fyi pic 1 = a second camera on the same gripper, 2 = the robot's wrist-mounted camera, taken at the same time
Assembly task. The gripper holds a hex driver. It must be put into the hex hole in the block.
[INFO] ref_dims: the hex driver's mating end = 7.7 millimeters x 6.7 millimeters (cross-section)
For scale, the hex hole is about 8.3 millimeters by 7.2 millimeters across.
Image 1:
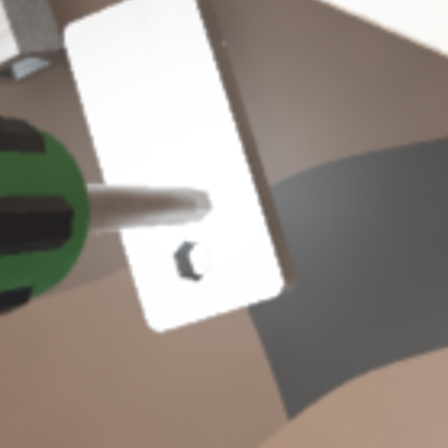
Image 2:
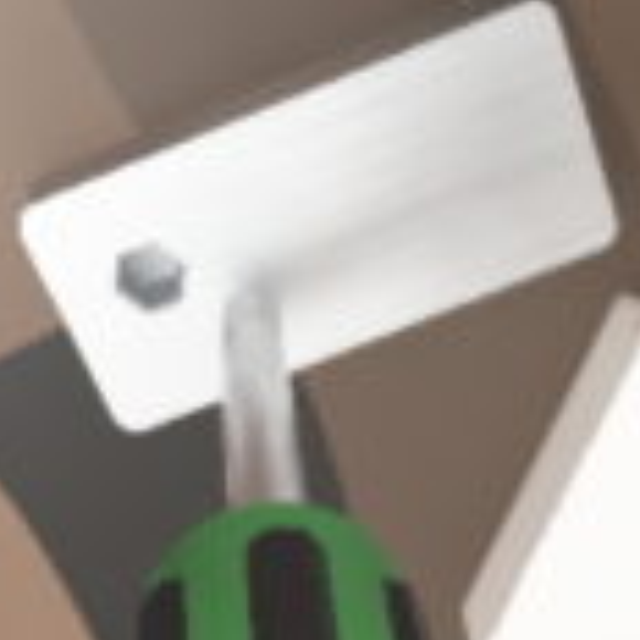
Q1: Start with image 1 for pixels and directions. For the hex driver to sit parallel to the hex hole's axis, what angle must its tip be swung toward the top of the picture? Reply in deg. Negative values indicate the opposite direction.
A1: 0.2
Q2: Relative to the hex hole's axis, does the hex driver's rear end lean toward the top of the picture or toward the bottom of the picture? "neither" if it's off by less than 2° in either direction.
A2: neither
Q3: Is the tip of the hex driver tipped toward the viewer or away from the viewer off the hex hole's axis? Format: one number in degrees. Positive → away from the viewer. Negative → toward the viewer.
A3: 0.8
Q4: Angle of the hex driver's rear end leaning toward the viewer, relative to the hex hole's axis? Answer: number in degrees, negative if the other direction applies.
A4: 0.8
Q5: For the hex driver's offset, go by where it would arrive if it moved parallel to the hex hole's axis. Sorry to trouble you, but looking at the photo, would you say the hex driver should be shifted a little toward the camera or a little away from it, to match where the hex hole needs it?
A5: away
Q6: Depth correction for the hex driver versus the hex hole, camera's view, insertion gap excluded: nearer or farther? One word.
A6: farther
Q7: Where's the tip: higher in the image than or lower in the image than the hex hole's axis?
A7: Higher
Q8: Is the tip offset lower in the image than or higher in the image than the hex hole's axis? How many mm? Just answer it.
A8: Higher, 11 mm
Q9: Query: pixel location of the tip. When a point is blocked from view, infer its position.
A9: [197, 204]
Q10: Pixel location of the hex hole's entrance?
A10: [191, 261]
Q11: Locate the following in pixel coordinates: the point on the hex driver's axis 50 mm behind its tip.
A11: [79, 209]
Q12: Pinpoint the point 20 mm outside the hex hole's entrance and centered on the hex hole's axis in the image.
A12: [150, 268]
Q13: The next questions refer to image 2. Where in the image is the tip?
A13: [249, 317]
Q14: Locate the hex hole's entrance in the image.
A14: [149, 279]
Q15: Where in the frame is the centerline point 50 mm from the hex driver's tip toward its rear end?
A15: [267, 514]
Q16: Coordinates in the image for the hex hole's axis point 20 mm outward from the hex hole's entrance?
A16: [147, 344]
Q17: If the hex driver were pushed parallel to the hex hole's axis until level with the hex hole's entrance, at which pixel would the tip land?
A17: [247, 300]
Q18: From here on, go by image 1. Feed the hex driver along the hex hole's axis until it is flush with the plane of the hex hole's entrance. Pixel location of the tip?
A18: [207, 204]
